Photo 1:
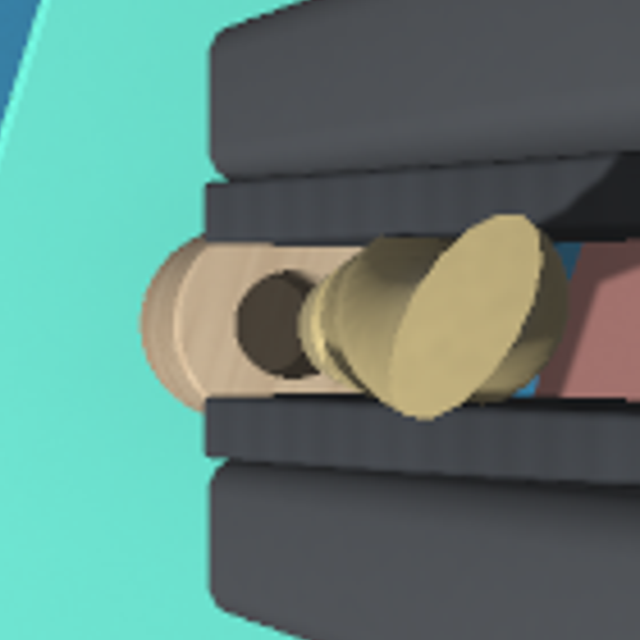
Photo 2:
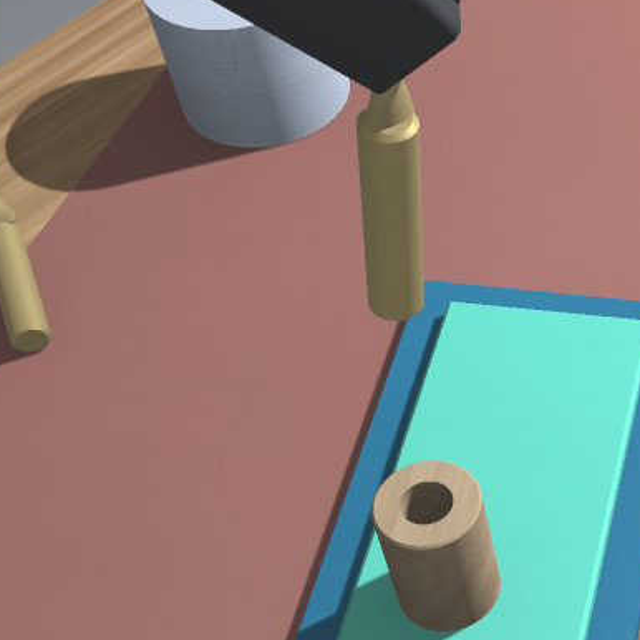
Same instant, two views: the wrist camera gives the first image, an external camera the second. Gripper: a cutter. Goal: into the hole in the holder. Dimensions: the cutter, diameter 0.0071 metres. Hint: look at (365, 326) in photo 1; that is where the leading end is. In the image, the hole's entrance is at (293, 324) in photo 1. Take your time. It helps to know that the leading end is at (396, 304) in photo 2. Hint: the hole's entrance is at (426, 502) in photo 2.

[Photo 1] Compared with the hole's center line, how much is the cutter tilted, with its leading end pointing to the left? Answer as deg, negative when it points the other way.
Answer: -8
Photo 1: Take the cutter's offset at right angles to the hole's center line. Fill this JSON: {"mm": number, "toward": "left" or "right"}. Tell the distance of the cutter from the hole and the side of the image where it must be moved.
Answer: {"mm": 2.9, "toward": "right"}
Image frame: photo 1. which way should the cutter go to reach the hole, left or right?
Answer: right
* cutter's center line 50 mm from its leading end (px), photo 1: (423, 320)
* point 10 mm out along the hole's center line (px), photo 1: (317, 324)
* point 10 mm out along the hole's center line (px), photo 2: (415, 463)
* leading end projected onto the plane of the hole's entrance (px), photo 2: (445, 500)
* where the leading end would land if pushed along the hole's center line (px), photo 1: (251, 324)
